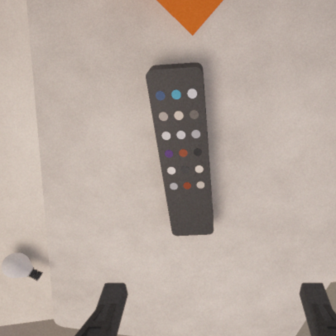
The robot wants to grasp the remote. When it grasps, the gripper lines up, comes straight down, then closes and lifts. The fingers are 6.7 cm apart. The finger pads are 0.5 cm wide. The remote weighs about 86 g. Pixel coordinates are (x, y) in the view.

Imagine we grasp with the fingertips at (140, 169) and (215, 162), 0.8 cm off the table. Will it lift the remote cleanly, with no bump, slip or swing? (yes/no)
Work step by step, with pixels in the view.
Way in: clear.
The fingers overlap it by 0.9 cm from their tips.
Width at the pads: 4.1 cm
Once gripped, the pads press on it head-on.
Weight: about 86 g
Center of mass: (185, 161), 0.4 cm horizontally from the middle of where it's gripped
The pads can hold that.
Answer: yes
